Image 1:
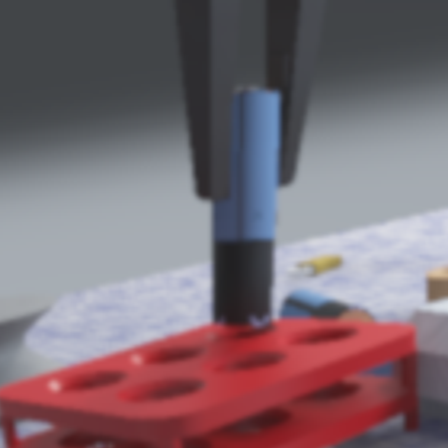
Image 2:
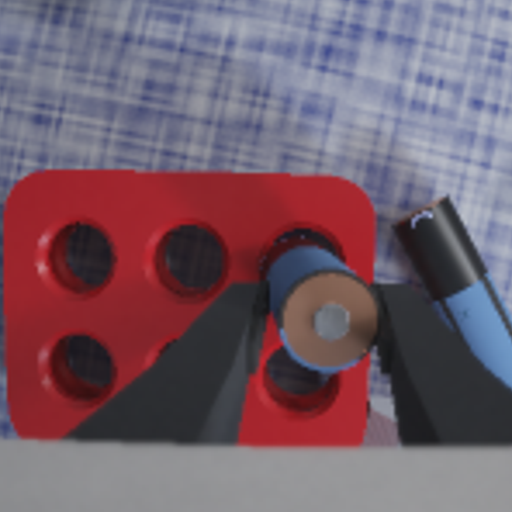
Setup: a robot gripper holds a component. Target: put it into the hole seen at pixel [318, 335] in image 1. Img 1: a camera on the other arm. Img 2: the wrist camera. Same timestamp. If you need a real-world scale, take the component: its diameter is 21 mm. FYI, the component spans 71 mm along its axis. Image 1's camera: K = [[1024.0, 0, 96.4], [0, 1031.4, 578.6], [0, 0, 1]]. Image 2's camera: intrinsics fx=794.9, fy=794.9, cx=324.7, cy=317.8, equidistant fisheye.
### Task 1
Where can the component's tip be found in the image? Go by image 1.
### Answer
(241, 323)

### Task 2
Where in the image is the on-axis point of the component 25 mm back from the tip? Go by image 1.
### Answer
(243, 245)

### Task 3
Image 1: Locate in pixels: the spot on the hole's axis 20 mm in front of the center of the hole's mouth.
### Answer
(314, 270)

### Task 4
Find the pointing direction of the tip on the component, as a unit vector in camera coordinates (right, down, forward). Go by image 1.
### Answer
[0.03, 0.94, 0.33]

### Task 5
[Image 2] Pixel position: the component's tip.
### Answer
(296, 273)

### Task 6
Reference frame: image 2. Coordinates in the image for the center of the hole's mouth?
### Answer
(297, 379)

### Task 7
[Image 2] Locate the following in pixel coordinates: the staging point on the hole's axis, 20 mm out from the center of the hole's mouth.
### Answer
(295, 396)

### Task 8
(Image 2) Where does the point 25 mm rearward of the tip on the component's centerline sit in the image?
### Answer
(305, 287)

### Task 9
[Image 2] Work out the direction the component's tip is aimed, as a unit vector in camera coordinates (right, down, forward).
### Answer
[-0.13, -0.19, 0.97]

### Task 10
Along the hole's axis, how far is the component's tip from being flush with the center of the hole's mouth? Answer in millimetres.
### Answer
3 mm

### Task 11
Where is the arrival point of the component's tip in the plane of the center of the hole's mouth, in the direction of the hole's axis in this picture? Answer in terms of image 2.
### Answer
(296, 272)

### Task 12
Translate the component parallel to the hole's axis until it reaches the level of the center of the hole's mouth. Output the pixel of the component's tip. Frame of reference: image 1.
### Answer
(242, 333)

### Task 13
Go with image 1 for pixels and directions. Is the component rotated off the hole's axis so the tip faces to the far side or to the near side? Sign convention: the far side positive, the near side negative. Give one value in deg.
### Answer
-4

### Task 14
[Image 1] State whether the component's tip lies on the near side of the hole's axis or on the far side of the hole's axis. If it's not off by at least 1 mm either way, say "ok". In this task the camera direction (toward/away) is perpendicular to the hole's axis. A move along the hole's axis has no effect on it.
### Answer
Far side

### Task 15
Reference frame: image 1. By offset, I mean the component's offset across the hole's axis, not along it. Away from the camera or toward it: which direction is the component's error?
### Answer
Away from the camera.

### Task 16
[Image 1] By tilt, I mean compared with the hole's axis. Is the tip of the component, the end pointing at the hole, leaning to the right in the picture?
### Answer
No
